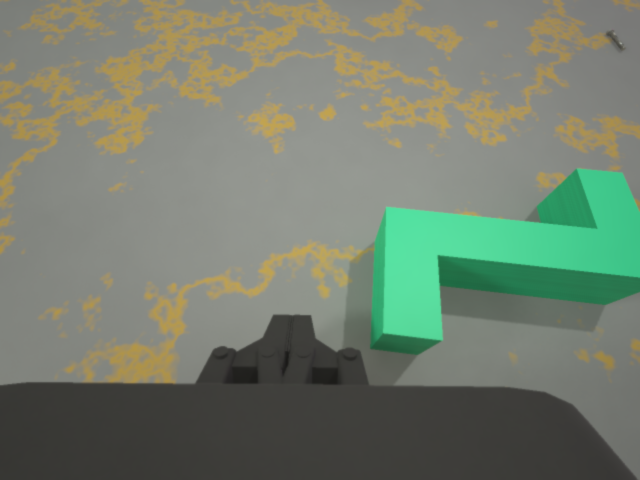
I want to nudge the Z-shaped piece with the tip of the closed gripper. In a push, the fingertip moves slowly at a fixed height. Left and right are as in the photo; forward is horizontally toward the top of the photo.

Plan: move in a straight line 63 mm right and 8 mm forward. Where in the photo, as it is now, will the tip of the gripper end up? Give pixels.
[444, 310]

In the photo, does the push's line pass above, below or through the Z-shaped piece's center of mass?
Below it

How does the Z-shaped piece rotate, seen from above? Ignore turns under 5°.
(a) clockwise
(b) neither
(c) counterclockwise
c
